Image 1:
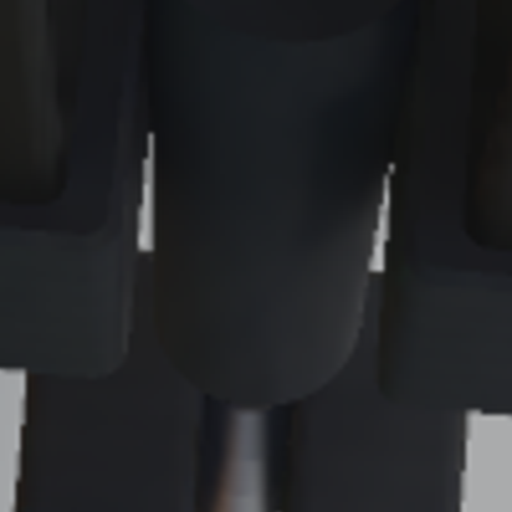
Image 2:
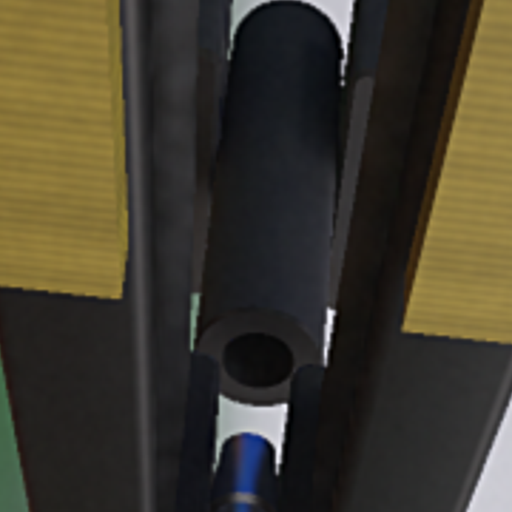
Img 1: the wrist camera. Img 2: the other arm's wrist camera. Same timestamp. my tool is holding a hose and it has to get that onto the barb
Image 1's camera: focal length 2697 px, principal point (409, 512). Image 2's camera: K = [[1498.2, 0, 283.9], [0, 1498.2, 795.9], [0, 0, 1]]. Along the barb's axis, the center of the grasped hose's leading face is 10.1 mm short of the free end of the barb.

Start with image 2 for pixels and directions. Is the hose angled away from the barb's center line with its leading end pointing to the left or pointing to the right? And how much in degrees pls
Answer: 0°
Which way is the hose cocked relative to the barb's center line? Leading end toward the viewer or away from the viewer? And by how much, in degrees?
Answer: 0°
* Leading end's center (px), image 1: (257, 310)
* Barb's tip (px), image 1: (250, 375)
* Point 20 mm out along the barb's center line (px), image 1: (262, 238)
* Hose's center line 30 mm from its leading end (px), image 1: (279, 52)
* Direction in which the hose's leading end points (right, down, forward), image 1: [-0.08, 0.29, 0.95]
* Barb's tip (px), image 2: (248, 452)
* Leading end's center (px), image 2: (258, 361)
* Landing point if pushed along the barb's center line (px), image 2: (249, 452)
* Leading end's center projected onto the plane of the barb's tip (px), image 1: (251, 375)
